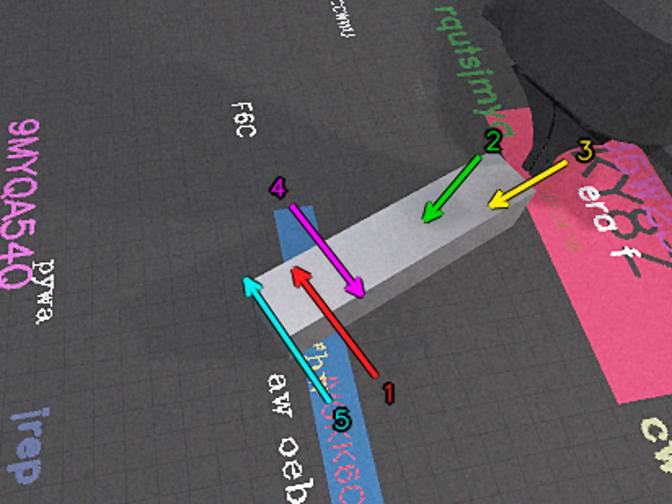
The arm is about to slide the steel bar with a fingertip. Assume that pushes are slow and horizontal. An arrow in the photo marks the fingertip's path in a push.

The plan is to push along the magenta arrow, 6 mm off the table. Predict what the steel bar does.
It slides, and turns counterclockwise by about 25° (seen from above).
